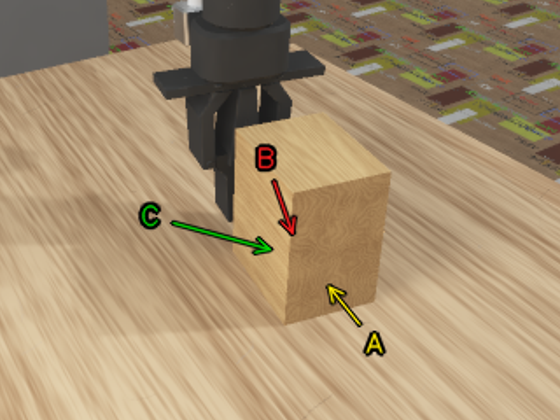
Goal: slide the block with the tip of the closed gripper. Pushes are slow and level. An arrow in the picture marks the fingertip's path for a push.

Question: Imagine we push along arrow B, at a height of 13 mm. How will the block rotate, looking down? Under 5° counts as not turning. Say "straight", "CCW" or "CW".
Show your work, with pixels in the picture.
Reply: The push goes from (274, 181) to (292, 232).
In the picture, it goes mostly down.
The center of mass is at (304, 214). Projected to the push's height, it's at (301, 256).
The push's line passes through the center of mass.
Pushing down, through the center of mass, slides it with almost no turn.
Answer: straight
